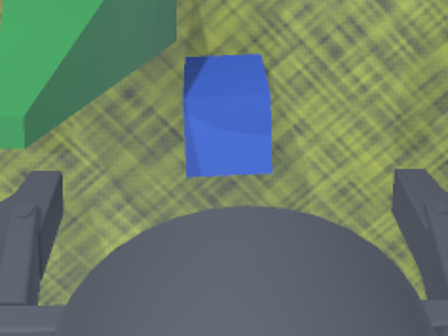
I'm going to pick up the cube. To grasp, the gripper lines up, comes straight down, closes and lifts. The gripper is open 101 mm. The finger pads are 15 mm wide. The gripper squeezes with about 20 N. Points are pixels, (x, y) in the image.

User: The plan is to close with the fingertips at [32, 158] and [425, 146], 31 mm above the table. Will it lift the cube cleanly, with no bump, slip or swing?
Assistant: No
